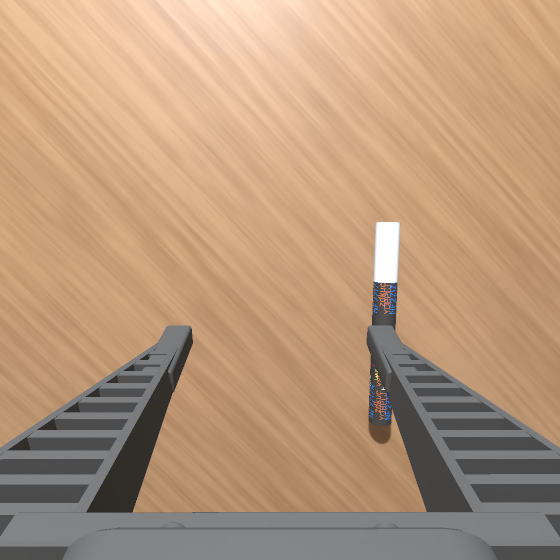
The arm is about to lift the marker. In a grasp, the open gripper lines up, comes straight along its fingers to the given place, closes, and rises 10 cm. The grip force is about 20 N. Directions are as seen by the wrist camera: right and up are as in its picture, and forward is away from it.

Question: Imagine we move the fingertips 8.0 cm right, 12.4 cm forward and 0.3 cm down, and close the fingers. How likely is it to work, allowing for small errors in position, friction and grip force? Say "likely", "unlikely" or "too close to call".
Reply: too close to call

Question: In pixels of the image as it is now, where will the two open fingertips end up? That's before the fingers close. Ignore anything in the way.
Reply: (348, 315) and (444, 315)

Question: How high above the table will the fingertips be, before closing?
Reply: 1.2 cm
